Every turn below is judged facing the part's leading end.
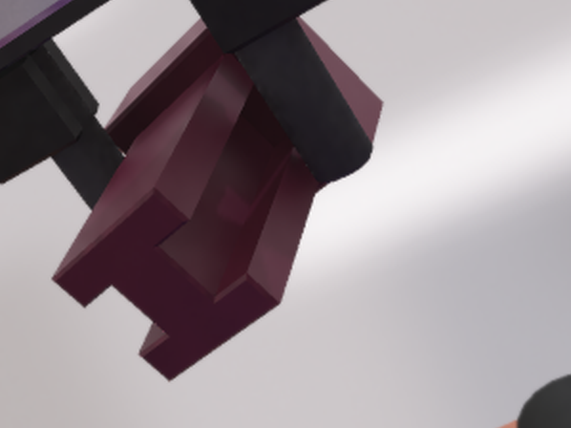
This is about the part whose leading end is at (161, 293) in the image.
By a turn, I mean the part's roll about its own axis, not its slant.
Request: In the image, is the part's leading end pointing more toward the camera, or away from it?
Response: Toward
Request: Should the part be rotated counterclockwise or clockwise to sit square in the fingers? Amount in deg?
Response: Clockwise, 13 deg
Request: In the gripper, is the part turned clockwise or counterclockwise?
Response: Counterclockwise
